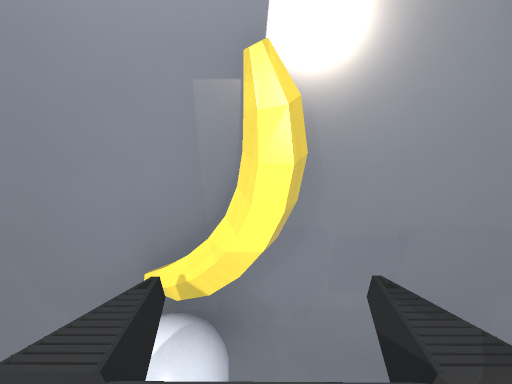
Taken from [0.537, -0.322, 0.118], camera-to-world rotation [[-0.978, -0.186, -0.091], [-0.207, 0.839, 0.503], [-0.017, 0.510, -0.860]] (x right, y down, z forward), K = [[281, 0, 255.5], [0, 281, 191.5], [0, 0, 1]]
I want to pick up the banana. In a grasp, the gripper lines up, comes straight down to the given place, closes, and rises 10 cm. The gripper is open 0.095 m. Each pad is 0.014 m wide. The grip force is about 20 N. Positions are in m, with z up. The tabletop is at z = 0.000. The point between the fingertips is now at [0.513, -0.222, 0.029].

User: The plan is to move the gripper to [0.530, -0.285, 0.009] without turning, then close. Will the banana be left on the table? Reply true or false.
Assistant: false

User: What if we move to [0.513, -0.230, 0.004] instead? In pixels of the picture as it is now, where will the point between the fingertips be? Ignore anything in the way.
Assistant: [268, 236]

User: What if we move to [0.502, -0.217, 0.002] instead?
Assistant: [281, 257]

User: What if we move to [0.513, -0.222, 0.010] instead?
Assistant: [264, 256]
